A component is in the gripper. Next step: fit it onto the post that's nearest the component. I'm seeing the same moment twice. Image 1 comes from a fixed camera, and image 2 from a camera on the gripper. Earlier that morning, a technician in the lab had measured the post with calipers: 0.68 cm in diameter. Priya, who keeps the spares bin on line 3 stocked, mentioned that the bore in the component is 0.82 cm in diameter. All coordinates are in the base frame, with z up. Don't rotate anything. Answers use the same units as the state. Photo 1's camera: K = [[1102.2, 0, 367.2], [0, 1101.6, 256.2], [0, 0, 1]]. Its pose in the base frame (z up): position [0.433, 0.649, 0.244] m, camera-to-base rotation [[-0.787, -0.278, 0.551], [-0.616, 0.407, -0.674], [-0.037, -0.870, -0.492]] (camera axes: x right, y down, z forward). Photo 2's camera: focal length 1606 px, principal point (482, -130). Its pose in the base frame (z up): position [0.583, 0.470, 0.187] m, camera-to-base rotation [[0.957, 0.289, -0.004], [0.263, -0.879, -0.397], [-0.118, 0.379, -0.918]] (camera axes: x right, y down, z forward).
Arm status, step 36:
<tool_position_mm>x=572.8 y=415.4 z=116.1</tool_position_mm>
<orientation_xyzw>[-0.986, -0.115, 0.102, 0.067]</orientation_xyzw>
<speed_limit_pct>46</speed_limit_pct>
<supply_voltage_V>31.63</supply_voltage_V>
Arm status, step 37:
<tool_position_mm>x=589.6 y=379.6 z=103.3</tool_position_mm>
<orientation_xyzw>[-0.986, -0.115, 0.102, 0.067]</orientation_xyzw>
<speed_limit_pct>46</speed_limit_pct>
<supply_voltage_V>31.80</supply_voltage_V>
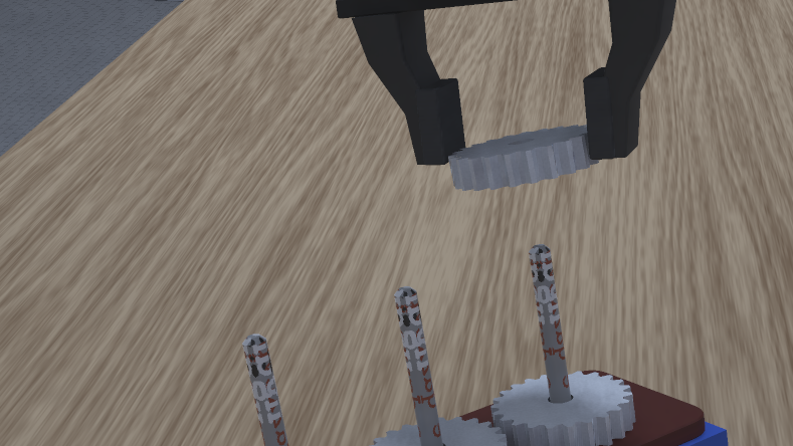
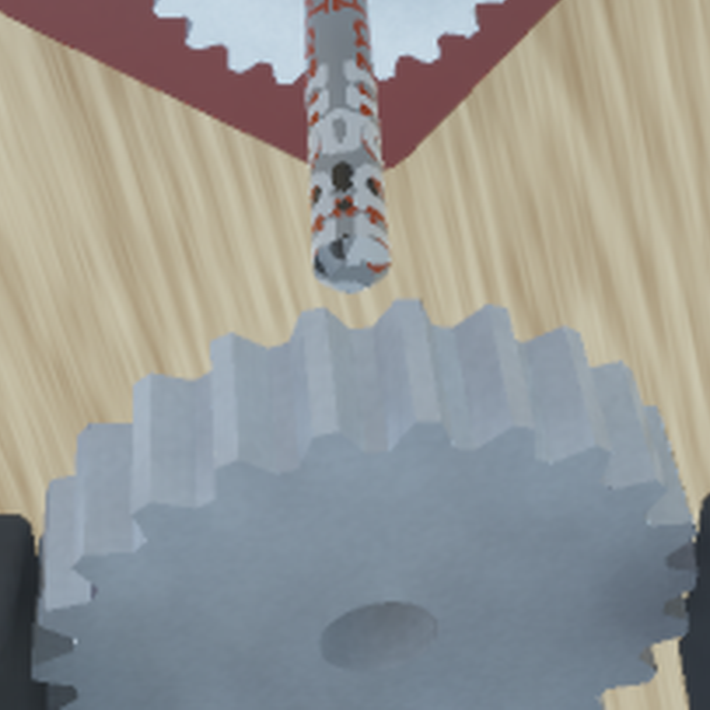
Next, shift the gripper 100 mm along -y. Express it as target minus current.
x=0.0 y=-100.0 z=0.0
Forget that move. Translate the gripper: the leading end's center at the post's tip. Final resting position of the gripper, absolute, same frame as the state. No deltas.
x=583.7 y=381.0 z=80.0
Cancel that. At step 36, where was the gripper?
x=572.8 y=415.4 z=116.1
